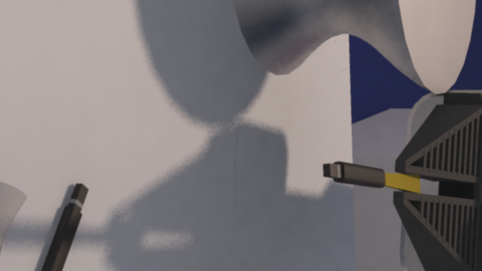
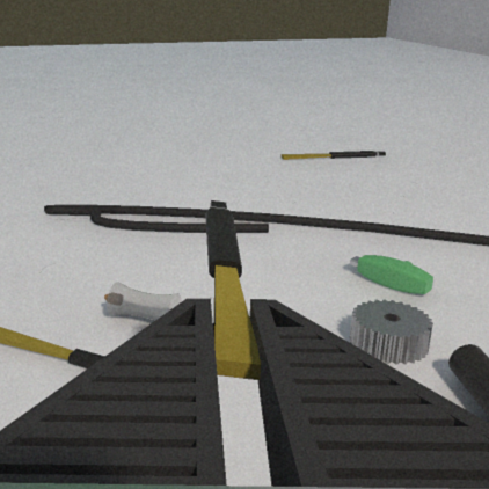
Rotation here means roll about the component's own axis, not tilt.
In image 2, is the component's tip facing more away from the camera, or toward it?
away
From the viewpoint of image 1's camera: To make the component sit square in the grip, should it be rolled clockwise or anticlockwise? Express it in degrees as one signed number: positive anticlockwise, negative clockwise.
-7
